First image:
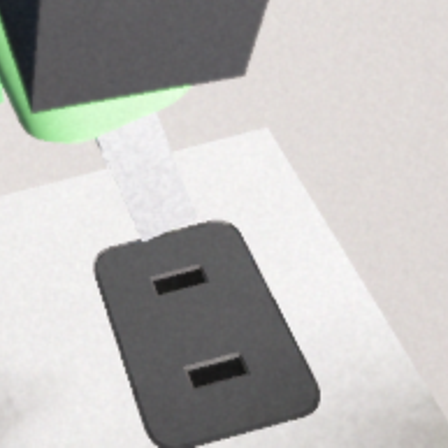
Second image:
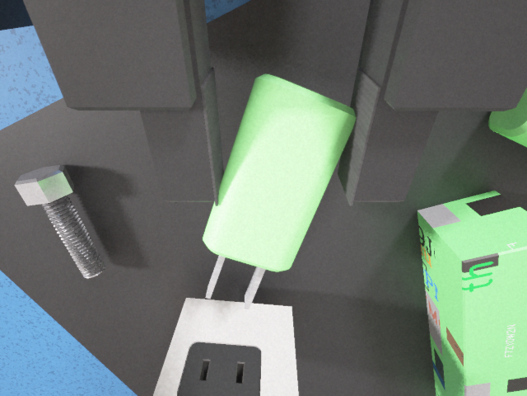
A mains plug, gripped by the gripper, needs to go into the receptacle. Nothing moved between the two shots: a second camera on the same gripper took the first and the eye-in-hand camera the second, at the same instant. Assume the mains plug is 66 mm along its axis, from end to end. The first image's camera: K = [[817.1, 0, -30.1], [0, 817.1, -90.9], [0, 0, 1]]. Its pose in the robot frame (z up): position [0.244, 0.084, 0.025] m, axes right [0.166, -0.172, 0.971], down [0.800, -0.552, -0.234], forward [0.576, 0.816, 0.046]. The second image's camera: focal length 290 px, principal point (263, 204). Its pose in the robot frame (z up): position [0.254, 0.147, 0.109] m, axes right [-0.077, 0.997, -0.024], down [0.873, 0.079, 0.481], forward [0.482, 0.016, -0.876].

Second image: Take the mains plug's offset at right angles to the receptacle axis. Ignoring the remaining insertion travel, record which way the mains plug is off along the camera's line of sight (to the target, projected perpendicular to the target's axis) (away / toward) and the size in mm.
Away, 5.1 mm
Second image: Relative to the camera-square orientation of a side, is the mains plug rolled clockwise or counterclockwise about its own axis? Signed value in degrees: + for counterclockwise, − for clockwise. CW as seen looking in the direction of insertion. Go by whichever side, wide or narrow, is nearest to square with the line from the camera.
9
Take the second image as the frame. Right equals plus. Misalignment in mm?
0.8 mm
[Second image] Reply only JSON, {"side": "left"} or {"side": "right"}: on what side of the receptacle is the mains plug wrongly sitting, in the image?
{"side": "right"}
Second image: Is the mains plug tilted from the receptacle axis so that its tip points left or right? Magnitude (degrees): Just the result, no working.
16° left
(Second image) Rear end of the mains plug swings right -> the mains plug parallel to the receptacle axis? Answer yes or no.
No
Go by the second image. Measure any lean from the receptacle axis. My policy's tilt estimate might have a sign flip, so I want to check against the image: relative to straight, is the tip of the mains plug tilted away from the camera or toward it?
The tip is tilted toward the camera.
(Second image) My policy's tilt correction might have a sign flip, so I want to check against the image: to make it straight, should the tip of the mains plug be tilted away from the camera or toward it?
The tip should be tilted away from the camera.
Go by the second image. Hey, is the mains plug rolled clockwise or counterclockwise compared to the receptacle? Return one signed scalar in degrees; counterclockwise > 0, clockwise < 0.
2
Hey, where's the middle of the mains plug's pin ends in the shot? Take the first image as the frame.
(148, 189)
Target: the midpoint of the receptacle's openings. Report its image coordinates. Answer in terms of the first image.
(197, 323)
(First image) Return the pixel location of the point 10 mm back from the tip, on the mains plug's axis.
(120, 121)
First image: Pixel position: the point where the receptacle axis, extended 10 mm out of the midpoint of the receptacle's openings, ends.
(196, 282)
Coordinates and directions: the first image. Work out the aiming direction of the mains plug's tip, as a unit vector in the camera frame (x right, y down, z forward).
[0.38, 0.86, 0.33]
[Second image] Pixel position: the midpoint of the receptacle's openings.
(222, 371)
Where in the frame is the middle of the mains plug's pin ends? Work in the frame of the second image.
(227, 298)
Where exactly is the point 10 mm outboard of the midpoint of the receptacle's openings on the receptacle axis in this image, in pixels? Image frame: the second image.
(223, 353)
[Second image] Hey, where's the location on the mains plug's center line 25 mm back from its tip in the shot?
(253, 231)
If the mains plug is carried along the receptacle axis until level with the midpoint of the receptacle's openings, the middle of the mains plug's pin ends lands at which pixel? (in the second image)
(225, 357)
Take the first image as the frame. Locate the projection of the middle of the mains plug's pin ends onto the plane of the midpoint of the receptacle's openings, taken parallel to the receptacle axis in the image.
(159, 331)
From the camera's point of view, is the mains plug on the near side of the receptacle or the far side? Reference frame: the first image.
The near side.
